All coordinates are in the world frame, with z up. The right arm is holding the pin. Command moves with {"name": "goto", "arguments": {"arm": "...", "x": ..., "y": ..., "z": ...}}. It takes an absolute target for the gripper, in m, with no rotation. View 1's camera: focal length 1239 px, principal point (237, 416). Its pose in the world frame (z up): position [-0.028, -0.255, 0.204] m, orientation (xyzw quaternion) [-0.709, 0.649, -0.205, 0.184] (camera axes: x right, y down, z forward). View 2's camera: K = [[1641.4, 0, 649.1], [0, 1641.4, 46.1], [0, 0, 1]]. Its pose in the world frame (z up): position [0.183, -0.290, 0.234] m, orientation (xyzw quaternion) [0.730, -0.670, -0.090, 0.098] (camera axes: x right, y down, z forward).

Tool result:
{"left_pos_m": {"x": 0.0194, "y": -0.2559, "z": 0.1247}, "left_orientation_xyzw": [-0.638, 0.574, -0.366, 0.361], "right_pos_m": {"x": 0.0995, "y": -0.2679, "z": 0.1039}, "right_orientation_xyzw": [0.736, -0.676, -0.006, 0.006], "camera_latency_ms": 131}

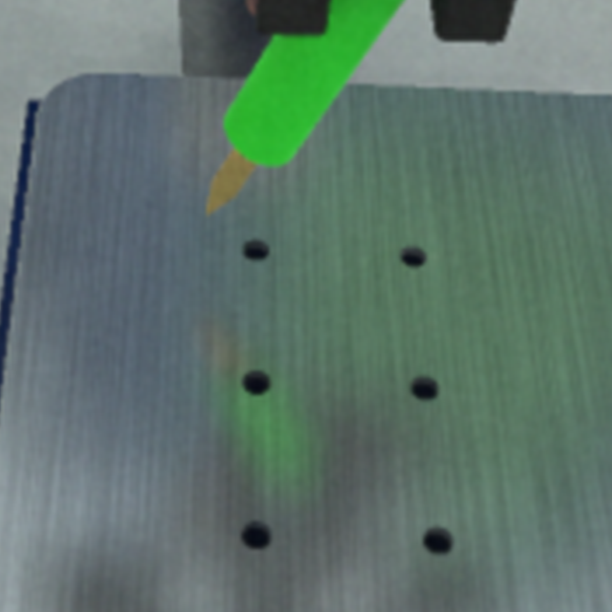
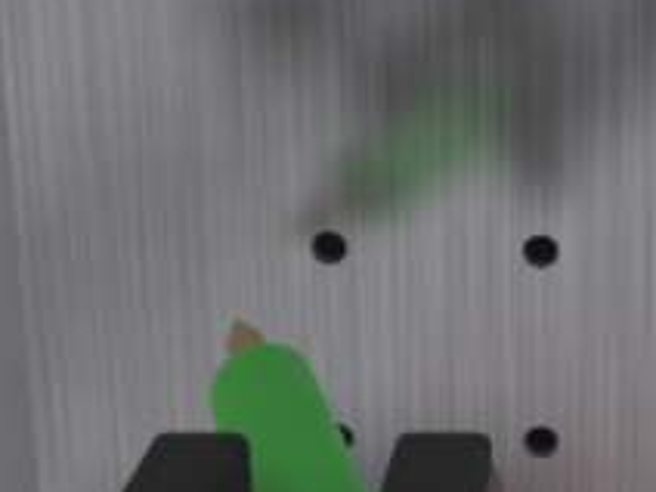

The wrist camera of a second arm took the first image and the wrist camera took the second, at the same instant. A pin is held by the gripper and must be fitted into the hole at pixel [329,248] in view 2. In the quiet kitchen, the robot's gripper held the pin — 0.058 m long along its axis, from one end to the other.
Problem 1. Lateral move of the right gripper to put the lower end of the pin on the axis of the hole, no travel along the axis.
{"name": "goto", "arguments": {"arm": "right", "x": 0.1039, "y": -0.2760, "z": 0.1039}}
